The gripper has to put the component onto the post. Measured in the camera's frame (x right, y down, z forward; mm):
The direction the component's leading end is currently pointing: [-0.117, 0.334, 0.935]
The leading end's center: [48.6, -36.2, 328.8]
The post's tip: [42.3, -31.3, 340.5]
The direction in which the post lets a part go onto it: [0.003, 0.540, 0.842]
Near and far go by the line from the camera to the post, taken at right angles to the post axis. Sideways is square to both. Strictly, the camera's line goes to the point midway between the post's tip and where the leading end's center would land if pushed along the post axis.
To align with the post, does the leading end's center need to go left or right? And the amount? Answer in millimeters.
left, 6.7 mm
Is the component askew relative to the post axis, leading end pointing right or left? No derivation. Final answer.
left
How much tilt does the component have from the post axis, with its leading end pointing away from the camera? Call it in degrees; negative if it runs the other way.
11
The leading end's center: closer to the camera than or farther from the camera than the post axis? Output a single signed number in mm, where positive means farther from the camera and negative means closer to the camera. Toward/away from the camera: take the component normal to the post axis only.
-0.9
